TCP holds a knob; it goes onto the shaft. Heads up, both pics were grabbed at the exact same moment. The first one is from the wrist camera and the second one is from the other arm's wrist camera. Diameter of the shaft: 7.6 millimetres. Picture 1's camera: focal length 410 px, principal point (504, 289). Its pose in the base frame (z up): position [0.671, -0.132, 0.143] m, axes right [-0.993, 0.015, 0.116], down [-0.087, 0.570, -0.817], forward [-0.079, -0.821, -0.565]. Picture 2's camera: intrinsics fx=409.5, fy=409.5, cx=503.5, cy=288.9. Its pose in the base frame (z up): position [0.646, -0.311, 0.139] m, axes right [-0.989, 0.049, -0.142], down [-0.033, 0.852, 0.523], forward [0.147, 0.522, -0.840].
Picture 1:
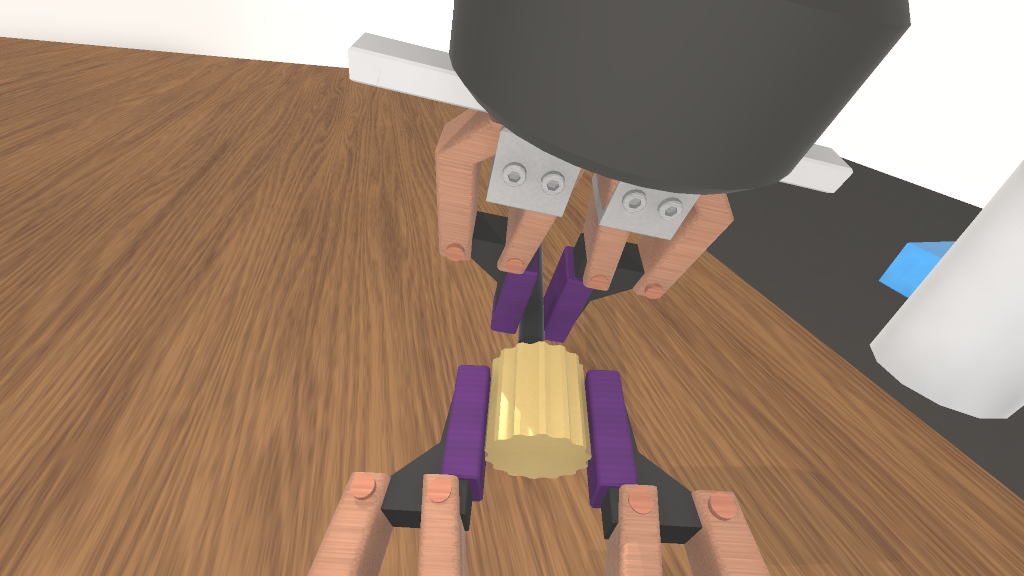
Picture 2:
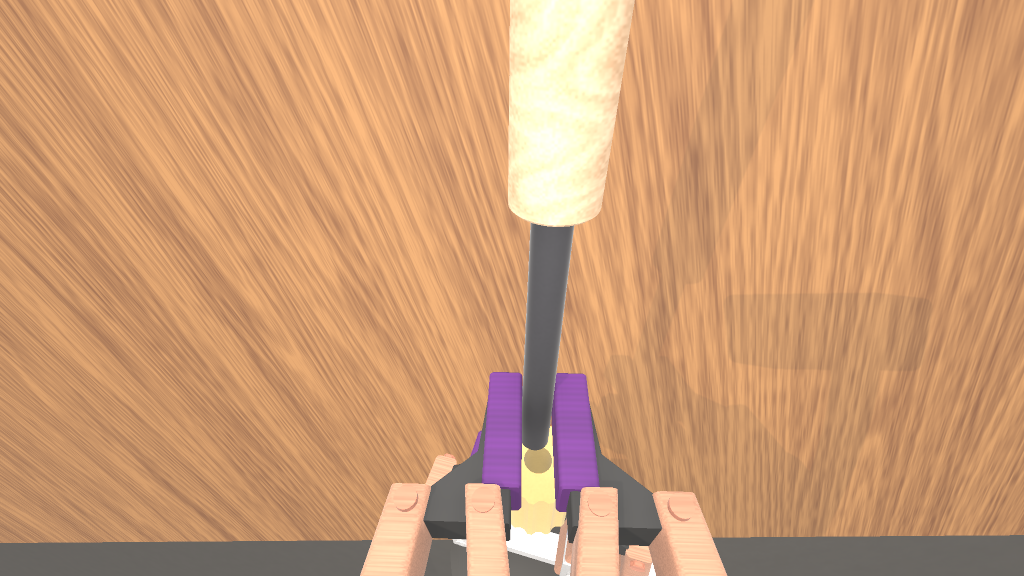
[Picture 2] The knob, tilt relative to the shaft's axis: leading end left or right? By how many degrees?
1° left
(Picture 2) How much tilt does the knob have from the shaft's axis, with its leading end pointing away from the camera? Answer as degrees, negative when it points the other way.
-5
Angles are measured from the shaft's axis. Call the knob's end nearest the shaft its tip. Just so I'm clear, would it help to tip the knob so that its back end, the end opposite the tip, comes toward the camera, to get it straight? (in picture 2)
Yes
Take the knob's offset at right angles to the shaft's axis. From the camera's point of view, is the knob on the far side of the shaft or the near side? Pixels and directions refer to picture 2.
The near side
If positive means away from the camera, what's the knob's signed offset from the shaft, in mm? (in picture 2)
-0.9 mm
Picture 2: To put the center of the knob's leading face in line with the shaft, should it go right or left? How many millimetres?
1.6 mm left
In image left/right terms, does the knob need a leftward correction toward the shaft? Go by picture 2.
Yes
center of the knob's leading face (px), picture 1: (537, 369)
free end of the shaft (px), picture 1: (531, 345)
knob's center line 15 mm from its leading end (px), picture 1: (537, 422)
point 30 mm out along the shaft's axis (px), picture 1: (529, 443)
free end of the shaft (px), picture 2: (534, 437)
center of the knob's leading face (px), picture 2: (538, 459)
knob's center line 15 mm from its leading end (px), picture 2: (536, 482)
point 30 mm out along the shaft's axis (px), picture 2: (529, 492)
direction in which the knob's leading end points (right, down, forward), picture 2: [-0.02, -0.74, -0.67]
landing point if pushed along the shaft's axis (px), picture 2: (539, 441)
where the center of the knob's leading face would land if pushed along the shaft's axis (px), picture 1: (537, 343)
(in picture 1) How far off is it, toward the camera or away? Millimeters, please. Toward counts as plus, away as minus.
+0.6 mm
